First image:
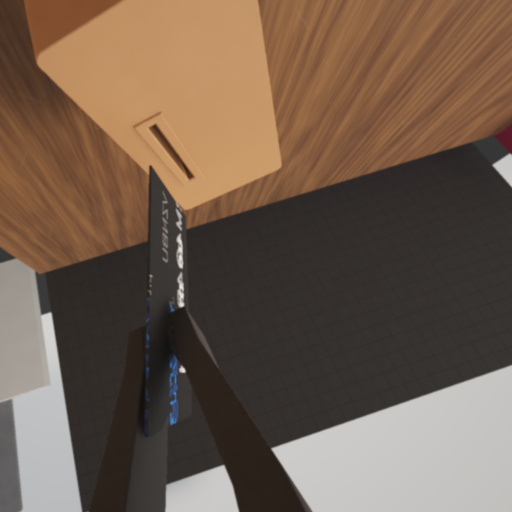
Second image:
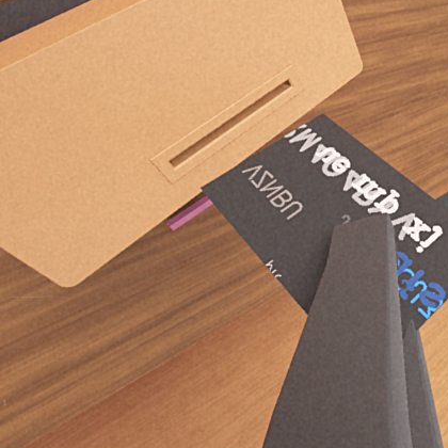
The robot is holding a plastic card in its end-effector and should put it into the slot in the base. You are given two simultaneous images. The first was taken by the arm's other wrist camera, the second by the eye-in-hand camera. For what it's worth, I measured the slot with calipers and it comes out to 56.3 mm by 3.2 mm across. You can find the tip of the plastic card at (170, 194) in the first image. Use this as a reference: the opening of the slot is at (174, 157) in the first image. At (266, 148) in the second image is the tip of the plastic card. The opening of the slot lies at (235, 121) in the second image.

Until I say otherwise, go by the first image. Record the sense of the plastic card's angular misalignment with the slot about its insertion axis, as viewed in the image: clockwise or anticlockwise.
clockwise
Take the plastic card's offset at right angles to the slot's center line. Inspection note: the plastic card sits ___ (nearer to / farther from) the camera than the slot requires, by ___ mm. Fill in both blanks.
Farther from, 1.2 mm
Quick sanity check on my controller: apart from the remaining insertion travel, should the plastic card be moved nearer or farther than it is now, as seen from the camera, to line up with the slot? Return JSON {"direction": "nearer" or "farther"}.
{"direction": "nearer"}
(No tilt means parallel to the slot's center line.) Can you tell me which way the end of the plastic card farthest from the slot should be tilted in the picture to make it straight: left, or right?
Right
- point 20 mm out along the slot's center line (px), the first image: (189, 194)
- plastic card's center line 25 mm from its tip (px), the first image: (170, 248)
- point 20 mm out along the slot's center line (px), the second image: (260, 133)
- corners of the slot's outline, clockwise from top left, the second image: (169, 162), (289, 79), (292, 86), (175, 168)
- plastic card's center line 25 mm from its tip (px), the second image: (305, 185)
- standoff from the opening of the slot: 0.0163 m
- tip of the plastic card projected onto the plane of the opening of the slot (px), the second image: (245, 137)
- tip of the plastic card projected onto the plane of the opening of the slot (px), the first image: (159, 164)
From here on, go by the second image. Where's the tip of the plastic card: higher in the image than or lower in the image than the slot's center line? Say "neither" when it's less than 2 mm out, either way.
lower
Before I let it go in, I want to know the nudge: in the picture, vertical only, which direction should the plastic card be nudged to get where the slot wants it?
Up
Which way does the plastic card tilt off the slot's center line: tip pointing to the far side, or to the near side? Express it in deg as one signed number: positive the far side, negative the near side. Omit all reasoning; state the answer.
-13
